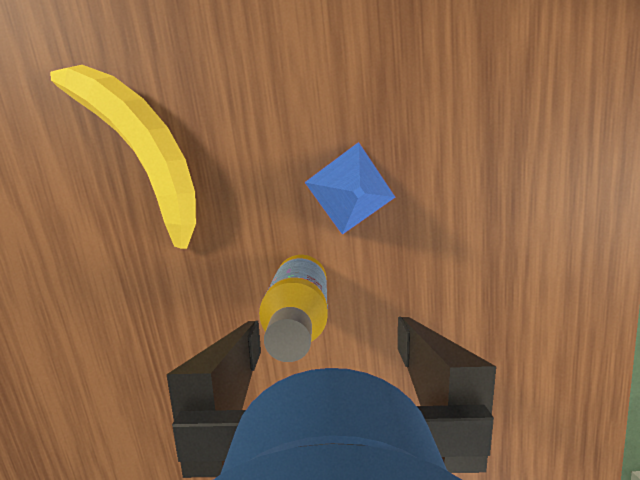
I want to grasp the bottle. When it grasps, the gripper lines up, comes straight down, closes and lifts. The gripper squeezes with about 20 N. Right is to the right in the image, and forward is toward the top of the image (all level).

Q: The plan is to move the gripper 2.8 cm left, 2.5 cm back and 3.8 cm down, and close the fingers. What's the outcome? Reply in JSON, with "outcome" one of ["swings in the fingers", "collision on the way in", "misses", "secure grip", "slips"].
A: {"outcome": "secure grip"}

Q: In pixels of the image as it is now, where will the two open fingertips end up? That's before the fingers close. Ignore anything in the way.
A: (231, 340) and (337, 338)

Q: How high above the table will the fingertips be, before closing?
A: 9.5 cm
